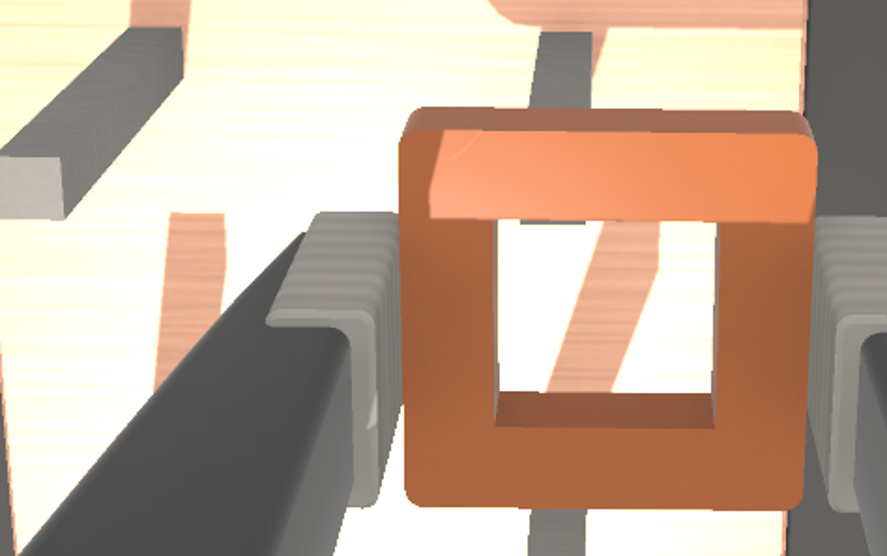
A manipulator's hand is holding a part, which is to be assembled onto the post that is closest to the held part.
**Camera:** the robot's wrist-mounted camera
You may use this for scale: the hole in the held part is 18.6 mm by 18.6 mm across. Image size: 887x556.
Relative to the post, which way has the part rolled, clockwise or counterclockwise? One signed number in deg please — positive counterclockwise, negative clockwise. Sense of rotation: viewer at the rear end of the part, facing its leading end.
0

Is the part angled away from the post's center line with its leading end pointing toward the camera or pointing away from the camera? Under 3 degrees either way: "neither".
neither

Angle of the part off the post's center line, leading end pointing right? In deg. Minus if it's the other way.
0

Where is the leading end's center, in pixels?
(606, 294)

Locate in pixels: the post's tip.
(552, 194)

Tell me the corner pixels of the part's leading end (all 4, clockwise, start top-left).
(406, 105), (809, 109), (794, 472), (413, 469)

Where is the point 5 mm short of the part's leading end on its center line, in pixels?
(605, 318)

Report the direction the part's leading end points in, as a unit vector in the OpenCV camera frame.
[0.00, -0.25, 0.97]

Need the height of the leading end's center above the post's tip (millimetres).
24.4 mm

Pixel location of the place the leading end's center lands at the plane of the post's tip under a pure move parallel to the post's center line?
(607, 194)

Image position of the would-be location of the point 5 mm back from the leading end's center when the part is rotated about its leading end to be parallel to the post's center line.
(605, 318)
